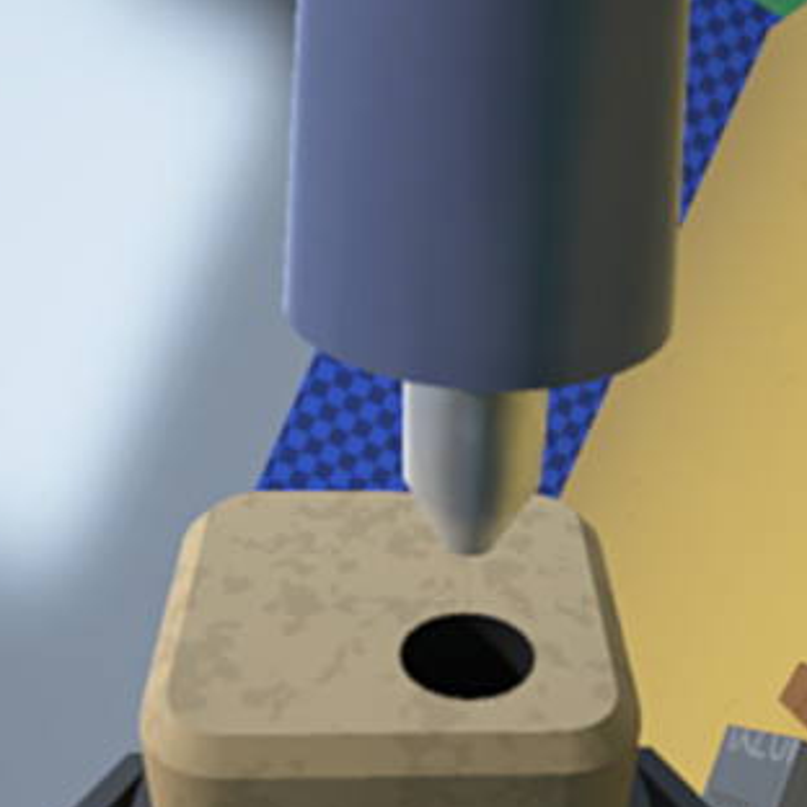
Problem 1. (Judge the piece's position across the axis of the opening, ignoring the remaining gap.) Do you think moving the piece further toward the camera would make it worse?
Yes
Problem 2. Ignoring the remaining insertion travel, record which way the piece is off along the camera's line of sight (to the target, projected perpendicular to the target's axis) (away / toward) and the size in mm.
Toward, 1.3 mm
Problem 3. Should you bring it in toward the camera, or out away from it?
Out away from it
